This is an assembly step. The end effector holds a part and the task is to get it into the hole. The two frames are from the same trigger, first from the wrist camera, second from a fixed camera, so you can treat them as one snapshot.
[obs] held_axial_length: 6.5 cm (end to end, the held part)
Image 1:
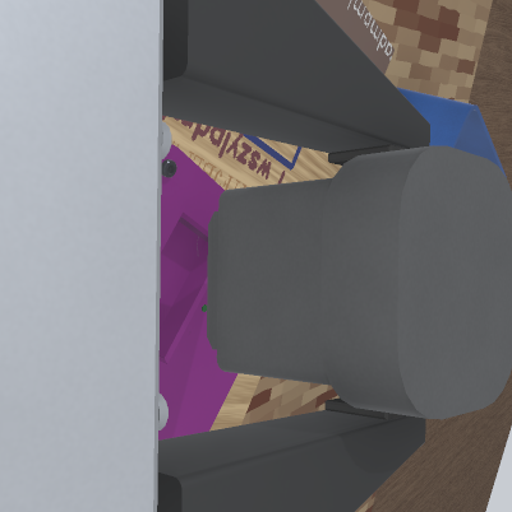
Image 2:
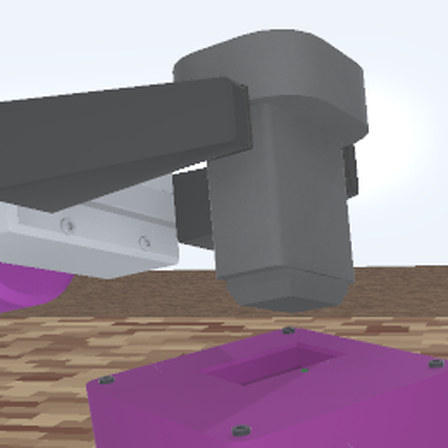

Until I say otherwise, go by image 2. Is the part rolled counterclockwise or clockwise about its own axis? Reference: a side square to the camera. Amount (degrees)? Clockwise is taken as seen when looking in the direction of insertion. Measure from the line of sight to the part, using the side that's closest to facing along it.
31° clockwise
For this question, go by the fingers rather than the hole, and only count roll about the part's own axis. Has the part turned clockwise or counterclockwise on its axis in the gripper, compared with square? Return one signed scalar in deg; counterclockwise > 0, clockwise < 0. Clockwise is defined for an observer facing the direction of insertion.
0
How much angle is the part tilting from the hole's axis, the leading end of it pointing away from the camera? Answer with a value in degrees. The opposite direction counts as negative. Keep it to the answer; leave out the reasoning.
-21
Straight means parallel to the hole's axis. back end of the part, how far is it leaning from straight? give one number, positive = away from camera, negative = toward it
+21°
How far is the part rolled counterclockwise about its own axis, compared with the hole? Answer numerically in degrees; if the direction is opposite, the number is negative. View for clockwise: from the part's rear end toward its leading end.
22
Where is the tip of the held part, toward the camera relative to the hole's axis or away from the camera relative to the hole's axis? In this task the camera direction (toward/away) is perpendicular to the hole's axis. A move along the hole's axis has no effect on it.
away
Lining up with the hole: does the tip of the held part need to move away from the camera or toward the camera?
toward
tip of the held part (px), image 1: [233, 281]
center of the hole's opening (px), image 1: [174, 291]
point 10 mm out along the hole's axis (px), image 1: [204, 304]
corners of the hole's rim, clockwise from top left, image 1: [183, 217], [225, 249], [166, 359], [117, 338]
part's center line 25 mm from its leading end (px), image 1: [308, 281]
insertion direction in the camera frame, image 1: [-0.84, -0.32, 0.43]
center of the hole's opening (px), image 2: [272, 362]
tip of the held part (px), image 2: [291, 305]
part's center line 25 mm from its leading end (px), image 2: [283, 215]
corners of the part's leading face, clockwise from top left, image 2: [239, 305], [290, 296], [340, 305], [291, 313]
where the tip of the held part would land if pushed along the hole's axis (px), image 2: [296, 355]
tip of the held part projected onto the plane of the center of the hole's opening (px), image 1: [190, 263]
